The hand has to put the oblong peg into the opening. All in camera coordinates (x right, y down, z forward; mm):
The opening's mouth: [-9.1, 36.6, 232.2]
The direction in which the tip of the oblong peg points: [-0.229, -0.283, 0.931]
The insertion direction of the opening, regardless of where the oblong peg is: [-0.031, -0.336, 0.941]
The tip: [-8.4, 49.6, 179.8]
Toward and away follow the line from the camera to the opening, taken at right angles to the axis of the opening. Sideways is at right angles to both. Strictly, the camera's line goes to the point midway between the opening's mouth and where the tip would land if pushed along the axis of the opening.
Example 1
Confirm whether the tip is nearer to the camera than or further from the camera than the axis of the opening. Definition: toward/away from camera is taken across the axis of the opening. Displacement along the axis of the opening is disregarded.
nearer
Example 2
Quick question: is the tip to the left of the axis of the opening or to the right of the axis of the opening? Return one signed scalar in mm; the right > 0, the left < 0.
-1.1
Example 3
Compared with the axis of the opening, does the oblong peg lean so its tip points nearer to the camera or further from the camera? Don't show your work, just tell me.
further
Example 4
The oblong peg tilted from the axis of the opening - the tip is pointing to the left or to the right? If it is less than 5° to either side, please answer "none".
left
